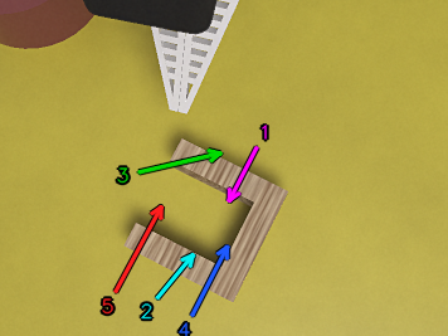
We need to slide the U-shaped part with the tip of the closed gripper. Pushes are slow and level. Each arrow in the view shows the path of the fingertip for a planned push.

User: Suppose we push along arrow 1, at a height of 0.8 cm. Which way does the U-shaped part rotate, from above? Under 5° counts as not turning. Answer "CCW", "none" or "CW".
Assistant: none

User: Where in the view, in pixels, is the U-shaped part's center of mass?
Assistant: (217, 225)

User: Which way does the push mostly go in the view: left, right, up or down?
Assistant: down
